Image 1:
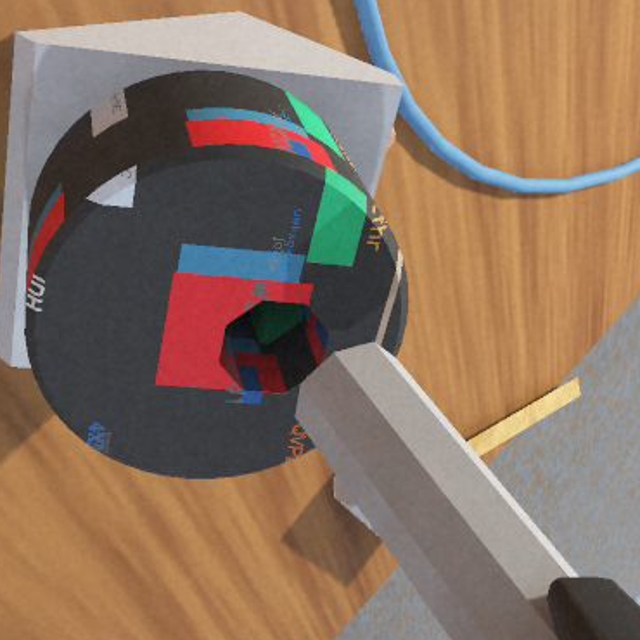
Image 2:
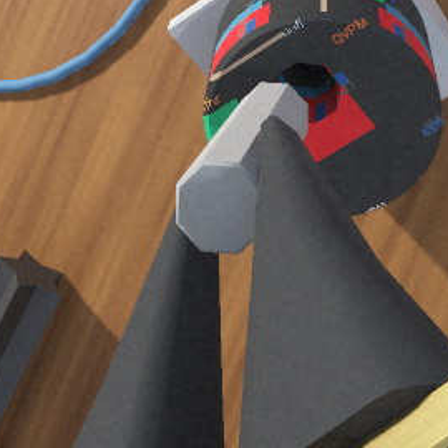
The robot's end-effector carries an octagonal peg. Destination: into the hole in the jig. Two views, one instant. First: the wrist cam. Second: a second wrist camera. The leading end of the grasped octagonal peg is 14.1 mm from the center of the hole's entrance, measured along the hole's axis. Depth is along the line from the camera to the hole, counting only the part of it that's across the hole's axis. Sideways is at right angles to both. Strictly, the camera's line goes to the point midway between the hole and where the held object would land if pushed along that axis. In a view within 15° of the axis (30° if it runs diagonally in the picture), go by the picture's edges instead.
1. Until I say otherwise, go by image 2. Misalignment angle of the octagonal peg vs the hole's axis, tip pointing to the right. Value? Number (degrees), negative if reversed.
+6.3
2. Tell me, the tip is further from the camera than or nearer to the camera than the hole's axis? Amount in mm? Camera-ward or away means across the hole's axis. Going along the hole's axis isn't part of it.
2.6 mm nearer
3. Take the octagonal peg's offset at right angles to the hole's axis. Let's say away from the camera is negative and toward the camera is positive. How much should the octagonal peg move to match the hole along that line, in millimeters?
-2.6 mm
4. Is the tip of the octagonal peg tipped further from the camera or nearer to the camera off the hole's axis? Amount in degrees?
19.5° further
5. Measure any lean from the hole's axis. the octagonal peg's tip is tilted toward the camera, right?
no
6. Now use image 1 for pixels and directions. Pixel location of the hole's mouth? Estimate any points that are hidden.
(273, 348)
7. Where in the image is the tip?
(343, 384)
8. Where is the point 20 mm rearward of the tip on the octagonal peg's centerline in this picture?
(424, 490)
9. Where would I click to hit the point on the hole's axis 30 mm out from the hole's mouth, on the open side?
(315, 477)
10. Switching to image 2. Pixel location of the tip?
(274, 115)
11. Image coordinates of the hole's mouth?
(306, 93)
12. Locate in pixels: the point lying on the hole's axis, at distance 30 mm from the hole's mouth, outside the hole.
(304, 172)
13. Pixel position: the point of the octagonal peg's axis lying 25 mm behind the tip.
(257, 145)
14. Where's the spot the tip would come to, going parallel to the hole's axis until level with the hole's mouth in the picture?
(277, 81)
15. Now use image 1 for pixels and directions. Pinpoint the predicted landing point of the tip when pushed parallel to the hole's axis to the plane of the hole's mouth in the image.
(321, 330)
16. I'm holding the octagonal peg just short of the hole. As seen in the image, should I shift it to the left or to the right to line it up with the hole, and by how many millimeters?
To the left, 7.3 mm
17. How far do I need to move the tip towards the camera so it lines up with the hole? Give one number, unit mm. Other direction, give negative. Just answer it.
-0.1
